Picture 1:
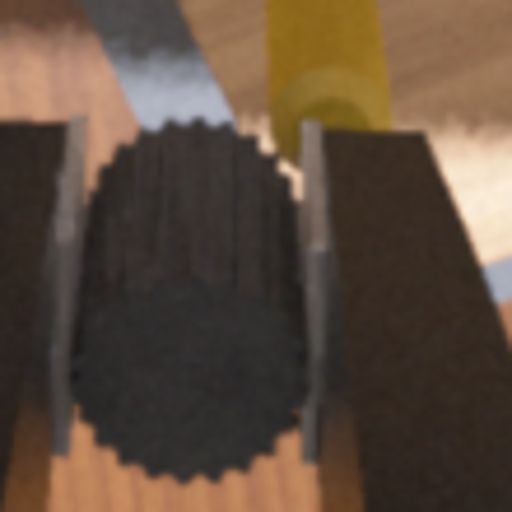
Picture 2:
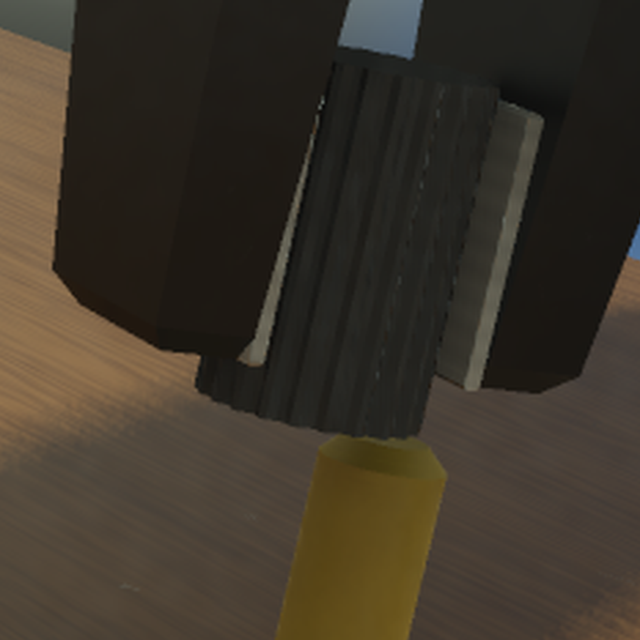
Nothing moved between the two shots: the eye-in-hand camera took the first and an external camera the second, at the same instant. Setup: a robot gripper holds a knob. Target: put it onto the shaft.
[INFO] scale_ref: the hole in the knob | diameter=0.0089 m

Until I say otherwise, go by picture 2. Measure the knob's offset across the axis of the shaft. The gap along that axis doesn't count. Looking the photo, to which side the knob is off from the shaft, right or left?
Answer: Left

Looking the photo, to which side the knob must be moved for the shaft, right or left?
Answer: Right

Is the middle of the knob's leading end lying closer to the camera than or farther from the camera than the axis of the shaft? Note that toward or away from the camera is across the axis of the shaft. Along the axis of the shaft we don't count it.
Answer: closer
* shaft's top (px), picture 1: [331, 134]
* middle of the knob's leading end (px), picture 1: [193, 212]
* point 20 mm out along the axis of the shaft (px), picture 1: [343, 276]
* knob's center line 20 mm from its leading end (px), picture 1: [189, 362]
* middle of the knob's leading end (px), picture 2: [306, 408]
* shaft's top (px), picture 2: [387, 438]
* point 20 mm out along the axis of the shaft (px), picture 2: [457, 140]
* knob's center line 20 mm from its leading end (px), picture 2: [376, 99]
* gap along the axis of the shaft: 2.4 mm
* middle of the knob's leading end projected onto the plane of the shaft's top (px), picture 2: [298, 445]
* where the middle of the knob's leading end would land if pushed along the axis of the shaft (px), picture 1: [194, 195]
